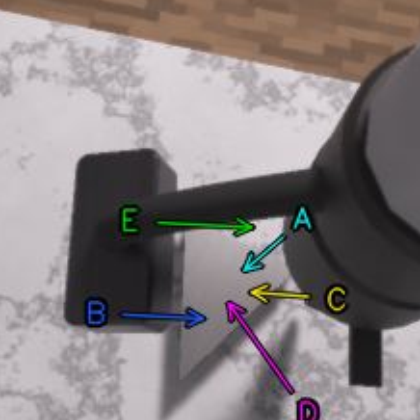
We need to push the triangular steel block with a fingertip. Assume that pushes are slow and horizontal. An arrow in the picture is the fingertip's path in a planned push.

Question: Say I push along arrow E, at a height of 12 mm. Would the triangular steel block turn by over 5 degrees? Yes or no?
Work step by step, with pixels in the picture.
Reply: The push goes from (157, 222) to (251, 227).
In the picture, it goes mostly right.
The center of mass is at (219, 291).
The push's line passes above the center of mass.
Pushing right, above the center of mass, turns it clockwise.
Answer: Yes
